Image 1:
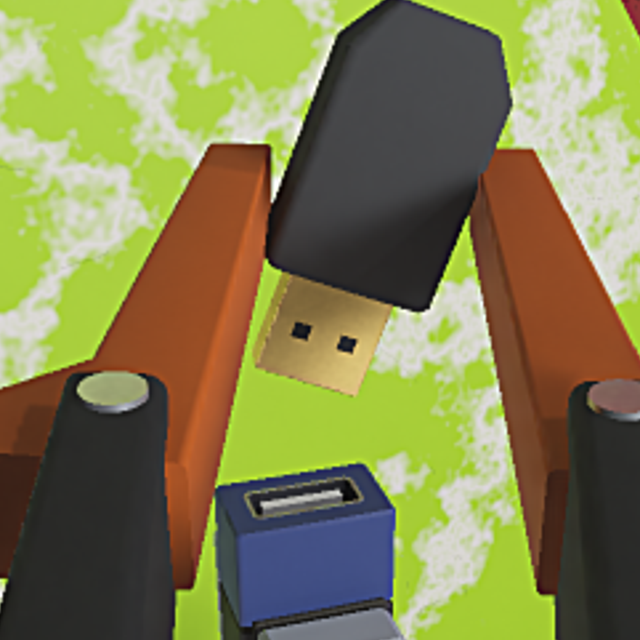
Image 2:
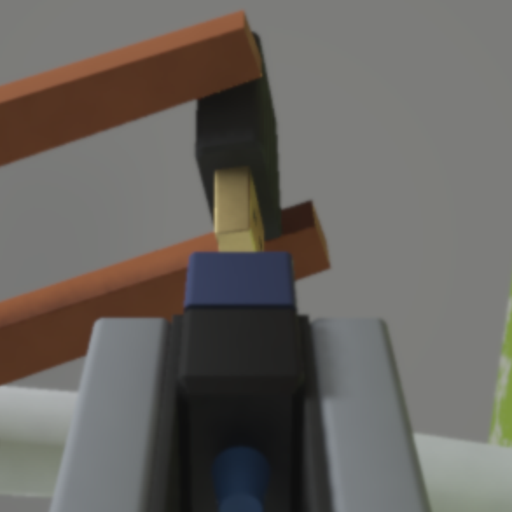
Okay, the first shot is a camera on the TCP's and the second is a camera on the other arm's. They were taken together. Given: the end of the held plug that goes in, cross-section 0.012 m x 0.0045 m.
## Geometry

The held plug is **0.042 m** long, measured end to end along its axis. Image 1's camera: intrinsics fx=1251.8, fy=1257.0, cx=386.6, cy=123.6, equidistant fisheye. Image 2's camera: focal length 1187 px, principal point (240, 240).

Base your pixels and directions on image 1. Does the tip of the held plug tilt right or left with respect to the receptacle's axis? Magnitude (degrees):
20.6° left

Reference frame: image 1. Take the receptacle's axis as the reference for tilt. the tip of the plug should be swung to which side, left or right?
right

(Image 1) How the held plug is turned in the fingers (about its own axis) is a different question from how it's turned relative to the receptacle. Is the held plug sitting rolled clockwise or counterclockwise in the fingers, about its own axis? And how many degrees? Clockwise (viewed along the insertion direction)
11.1° counterclockwise

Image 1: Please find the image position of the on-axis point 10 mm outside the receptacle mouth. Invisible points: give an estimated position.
(302, 423)

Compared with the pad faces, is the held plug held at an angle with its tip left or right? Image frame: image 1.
Left

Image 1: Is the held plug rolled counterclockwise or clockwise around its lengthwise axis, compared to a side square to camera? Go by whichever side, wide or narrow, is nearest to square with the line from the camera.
Counterclockwise

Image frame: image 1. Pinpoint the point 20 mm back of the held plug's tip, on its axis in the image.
(368, 210)

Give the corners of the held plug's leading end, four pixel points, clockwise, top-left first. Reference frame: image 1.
(250, 352), (350, 381), (356, 398), (254, 368)

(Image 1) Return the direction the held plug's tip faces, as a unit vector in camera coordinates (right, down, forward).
[-0.36, 0.92, 0.15]

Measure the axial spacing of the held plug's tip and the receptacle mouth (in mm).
16.1

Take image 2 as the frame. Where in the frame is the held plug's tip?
(240, 264)

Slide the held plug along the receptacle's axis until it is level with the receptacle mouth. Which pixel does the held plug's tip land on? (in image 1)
(304, 497)

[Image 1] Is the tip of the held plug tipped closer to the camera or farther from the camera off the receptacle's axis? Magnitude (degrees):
5.7° closer

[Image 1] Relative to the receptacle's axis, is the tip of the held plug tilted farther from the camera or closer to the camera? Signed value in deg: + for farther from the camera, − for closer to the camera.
-5.7

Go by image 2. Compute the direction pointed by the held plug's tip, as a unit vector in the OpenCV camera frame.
[0.01, 0.71, -0.70]

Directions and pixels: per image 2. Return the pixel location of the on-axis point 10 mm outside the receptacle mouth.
(240, 287)

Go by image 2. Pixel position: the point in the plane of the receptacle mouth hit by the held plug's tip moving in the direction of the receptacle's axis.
(240, 324)

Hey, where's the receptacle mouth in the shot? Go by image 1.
(303, 497)

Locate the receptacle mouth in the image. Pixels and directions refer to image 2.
(240, 326)

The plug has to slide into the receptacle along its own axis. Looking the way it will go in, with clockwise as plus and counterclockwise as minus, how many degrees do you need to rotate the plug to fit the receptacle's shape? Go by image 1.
-9.8°

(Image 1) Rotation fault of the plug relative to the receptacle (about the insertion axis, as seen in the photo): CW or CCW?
CW

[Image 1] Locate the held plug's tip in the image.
(303, 375)

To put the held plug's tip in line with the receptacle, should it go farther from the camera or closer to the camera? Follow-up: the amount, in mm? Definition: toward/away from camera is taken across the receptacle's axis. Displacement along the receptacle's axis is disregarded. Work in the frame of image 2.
0.2 mm farther

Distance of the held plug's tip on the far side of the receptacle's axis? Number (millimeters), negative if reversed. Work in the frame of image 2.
-0.2
